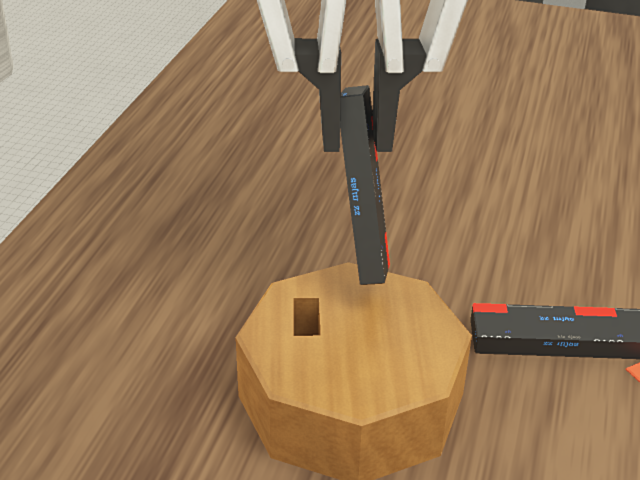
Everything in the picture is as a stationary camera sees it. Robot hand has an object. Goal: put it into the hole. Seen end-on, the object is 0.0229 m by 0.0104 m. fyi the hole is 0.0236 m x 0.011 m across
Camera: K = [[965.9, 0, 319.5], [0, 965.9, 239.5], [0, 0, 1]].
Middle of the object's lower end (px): (375, 275)
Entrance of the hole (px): (306, 316)
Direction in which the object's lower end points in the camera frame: [0.13, 0.95, 0.29]
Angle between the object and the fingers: 12.1°
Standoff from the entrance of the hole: 12.4 mm
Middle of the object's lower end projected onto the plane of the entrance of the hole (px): (373, 297)
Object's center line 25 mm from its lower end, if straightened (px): (378, 227)
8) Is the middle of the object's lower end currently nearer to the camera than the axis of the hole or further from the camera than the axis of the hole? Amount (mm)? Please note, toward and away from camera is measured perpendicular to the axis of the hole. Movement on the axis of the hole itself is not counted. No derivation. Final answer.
Further, 13.7 mm
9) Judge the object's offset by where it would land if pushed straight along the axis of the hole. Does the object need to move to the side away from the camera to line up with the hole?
No
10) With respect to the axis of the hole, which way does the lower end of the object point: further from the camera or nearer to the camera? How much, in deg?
Nearer, 20.0°
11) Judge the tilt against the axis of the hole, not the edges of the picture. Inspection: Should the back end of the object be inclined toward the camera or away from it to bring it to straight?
The back end should be inclined 20.0° toward the camera.
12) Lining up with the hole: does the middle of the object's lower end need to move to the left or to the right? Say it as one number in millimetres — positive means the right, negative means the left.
-28.1
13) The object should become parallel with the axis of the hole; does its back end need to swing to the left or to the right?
Right
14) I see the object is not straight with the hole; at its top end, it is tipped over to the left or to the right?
It is tipped to the left.
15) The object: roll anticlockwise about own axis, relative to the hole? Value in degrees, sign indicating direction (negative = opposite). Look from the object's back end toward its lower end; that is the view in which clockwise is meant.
-9.7
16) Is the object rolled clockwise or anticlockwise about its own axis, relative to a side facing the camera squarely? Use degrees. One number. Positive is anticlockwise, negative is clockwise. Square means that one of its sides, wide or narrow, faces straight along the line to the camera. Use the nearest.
-8.2
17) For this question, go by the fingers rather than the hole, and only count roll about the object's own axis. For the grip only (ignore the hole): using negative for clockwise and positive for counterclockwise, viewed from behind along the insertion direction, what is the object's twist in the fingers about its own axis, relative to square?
-11.1°
